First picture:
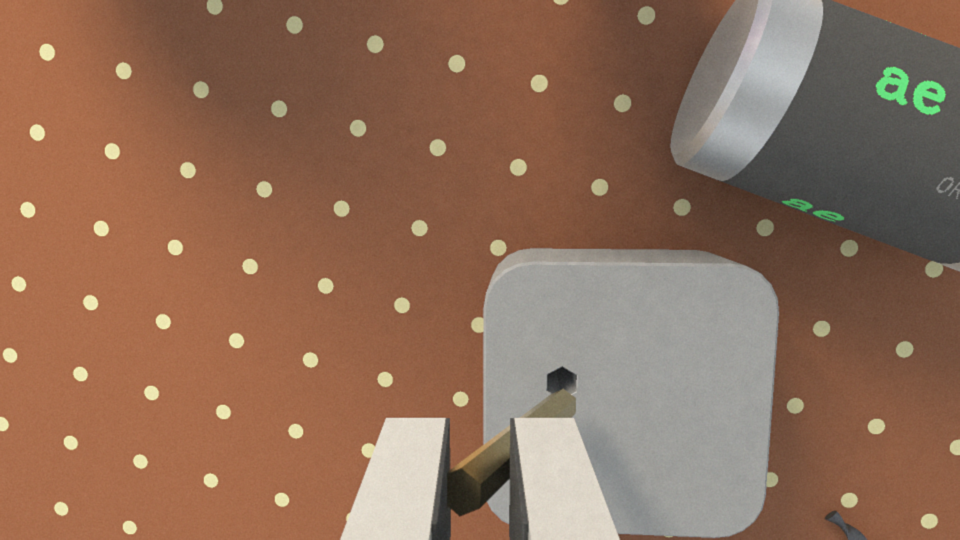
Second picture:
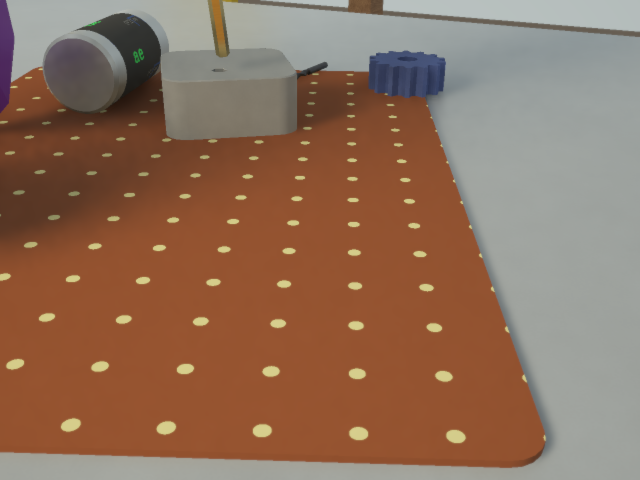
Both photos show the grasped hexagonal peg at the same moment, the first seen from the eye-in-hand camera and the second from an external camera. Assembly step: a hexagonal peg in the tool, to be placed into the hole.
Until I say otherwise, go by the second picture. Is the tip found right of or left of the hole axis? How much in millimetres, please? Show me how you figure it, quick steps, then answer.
Tip at (222, 53), hole at (219, 70)
Gap along the axis ≈ 8.4 mm
Pushed straight in, it lands at (223, 70)
Its miss has a component of 4.3 px right
Scale that way ≈ 1.94 px/mm
Offset = 4.3 / 1.94 = 2.2 mm
Answer: 2.2 mm right
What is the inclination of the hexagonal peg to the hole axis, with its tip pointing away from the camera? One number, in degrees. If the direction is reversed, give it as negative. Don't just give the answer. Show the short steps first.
If it were straight, the hexagonal peg would be seen about 78° from end-on
It's seen about 59° from end-on
Its back end leans 78 - 59 = 19° toward the camera, so its tip points away from the camera
Answer: 19
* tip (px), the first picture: (562, 404)
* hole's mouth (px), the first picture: (561, 383)
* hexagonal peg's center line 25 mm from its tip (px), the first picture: (528, 433)
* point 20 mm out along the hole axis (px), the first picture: (567, 414)
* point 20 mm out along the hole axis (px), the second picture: (217, 30)
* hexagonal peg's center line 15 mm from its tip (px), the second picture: (219, 27)
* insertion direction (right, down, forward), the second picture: [-0.01, 0.89, 0.45]
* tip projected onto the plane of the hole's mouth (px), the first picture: (560, 391)
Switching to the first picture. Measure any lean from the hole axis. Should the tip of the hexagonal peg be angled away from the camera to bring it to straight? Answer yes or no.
no
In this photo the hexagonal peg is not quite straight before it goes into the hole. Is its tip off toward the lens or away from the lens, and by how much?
Away from the lens, 10°
